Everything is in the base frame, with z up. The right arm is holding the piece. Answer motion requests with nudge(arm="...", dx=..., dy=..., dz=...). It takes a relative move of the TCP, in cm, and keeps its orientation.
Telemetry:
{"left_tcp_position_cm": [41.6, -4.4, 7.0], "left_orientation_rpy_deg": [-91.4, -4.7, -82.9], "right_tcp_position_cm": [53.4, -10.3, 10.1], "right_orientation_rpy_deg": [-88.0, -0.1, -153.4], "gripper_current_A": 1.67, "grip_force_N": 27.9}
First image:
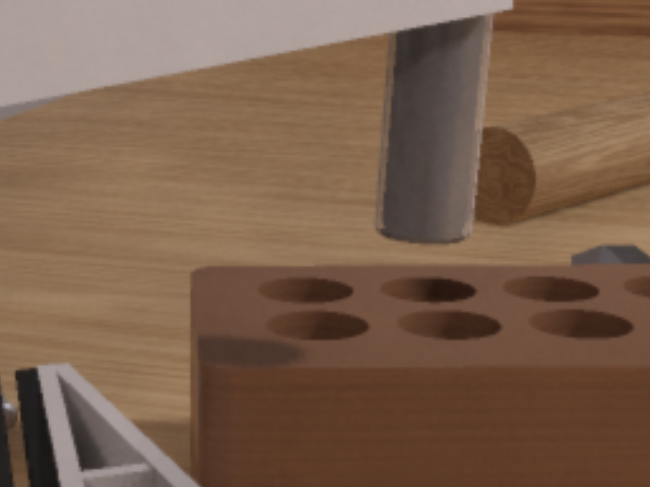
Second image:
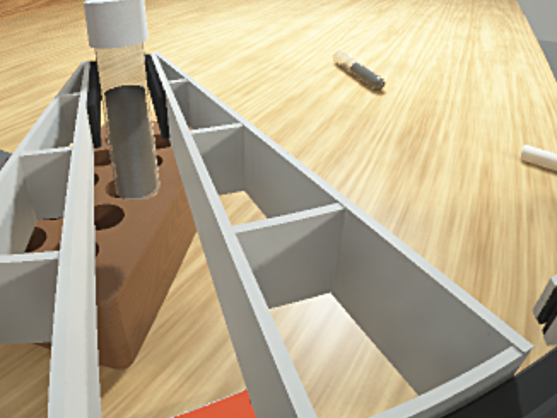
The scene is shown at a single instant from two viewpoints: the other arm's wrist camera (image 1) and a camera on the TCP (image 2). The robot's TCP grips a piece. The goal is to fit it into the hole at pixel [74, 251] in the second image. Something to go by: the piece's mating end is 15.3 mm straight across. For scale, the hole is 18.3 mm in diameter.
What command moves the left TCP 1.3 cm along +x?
nudge(arm="left", dx=1.3, dy=0.0, dz=0.0)
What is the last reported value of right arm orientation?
[-88.0, -0.1, -153.4]
